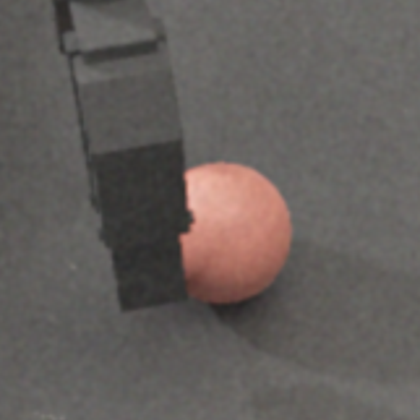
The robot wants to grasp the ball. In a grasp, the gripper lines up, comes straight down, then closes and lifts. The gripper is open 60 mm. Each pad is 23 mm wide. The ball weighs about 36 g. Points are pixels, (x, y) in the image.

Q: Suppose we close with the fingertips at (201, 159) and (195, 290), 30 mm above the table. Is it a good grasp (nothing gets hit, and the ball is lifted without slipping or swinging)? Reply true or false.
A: true
